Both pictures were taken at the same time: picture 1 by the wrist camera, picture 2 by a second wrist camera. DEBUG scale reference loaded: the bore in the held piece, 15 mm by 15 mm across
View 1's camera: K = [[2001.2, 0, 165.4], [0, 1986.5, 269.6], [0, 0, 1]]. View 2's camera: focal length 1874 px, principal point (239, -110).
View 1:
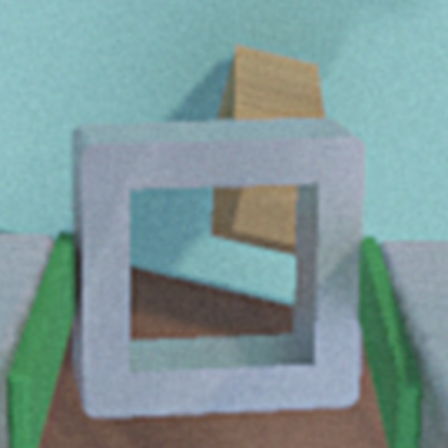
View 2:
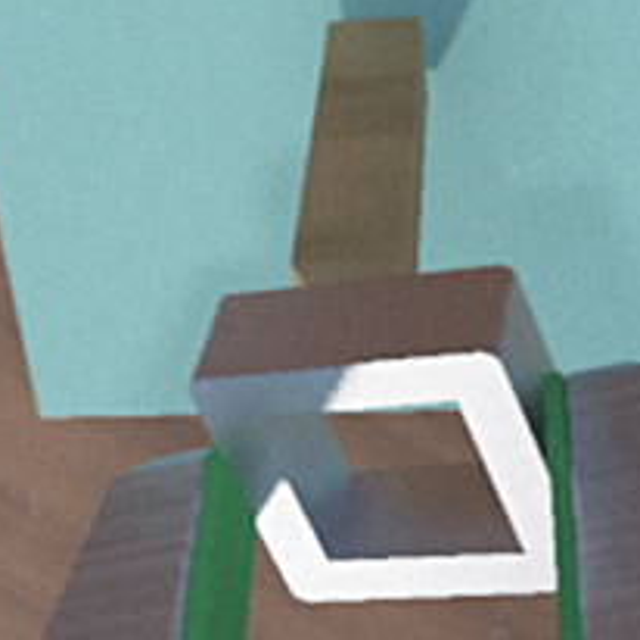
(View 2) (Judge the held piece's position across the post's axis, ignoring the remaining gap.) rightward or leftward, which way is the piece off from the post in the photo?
rightward

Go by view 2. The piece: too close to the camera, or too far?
Too close

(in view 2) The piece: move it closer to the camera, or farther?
Farther

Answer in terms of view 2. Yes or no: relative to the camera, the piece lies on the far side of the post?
No

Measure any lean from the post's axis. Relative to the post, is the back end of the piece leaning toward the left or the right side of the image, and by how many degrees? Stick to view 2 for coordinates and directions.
Toward the left side, 8 degrees

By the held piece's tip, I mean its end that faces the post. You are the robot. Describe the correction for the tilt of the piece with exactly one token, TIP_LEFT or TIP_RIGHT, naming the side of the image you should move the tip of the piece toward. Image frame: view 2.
TIP_LEFT

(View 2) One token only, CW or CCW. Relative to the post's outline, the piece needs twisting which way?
CW

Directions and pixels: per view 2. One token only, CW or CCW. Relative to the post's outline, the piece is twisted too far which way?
CCW

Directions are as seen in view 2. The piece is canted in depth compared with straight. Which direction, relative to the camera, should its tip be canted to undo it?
Away from the camera

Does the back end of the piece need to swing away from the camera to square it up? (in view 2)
No
